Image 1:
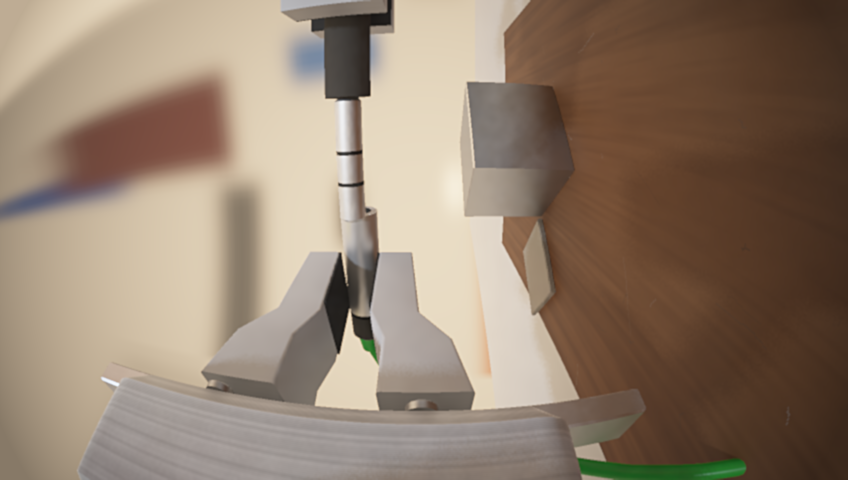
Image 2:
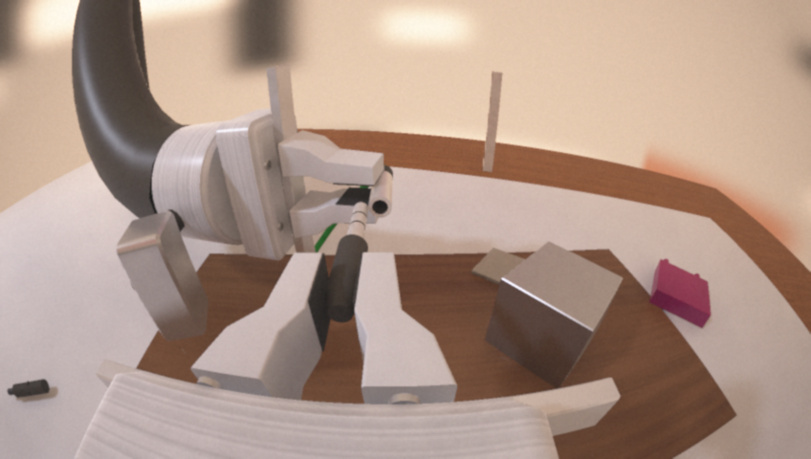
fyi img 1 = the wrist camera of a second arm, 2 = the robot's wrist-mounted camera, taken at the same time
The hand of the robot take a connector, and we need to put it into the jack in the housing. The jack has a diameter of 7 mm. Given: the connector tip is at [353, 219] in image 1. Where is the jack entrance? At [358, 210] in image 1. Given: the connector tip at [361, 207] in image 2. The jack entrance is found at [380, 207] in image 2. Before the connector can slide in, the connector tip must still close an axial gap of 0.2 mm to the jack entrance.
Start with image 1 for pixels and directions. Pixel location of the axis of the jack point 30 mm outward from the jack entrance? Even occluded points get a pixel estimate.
[354, 99]

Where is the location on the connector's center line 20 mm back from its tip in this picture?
[349, 139]

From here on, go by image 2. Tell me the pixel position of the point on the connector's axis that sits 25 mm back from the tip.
[354, 239]

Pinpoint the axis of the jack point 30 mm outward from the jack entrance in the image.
[376, 246]

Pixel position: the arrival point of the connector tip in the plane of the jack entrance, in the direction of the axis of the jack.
[361, 207]

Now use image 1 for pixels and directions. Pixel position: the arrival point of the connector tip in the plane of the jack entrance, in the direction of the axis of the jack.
[353, 220]

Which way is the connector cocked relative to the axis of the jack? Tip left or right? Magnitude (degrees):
0°

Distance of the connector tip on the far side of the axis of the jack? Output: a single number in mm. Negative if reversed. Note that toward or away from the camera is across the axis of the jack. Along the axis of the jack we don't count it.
-8

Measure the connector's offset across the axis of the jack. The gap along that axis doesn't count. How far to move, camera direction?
8 mm away from the camera.

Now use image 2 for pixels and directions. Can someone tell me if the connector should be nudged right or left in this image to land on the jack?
It should be nudged right.

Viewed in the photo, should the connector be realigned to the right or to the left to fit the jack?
Right

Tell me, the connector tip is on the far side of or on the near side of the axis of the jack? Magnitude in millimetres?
far side, 2 mm

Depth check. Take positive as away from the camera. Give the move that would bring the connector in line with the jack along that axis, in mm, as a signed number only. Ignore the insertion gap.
-2
